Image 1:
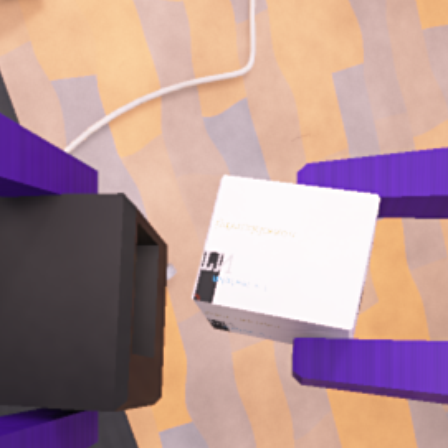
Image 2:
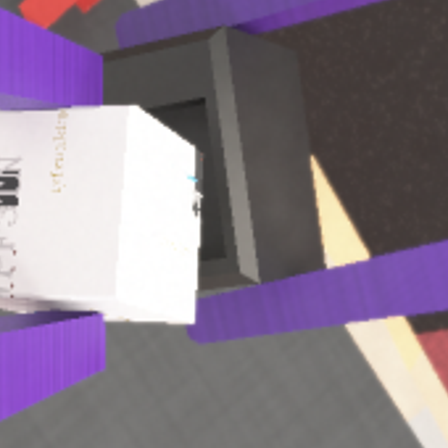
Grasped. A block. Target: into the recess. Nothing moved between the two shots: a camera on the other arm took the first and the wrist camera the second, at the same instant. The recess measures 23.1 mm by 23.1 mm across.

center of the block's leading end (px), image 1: [216, 256]
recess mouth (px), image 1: [146, 294]
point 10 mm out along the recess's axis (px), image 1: [199, 296]
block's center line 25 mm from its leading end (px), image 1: [359, 280]
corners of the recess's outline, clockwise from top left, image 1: [137, 221], [158, 245], [154, 358], [131, 353]
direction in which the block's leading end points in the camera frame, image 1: [-0.92, -0.19, 0.35]
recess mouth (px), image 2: [143, 189]
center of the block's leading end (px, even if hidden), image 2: [121, 237]
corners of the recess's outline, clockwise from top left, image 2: [65, 124], [204, 96], [226, 257], [84, 276]
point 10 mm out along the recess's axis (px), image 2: [111, 188]
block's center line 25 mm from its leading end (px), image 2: [38, 202]
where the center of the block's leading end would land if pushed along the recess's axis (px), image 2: [162, 235]
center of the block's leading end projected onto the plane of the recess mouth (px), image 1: [146, 255]

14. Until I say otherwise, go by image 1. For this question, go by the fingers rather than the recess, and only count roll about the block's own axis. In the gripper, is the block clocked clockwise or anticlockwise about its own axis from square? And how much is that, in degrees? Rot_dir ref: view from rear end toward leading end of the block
0°

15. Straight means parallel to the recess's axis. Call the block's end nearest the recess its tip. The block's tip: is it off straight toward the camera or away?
Away, by 7°.

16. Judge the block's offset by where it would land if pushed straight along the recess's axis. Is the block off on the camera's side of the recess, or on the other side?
the camera's side

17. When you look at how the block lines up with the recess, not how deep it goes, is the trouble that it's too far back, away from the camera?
No

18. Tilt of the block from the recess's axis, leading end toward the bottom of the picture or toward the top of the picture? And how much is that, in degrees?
up, 9°

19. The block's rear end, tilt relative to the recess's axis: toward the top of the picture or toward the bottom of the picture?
down

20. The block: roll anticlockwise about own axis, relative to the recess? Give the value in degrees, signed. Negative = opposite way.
-8

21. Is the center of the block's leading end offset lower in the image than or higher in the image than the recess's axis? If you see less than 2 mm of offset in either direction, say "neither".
higher

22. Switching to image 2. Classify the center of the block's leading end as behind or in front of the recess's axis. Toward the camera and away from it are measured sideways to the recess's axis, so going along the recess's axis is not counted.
in front
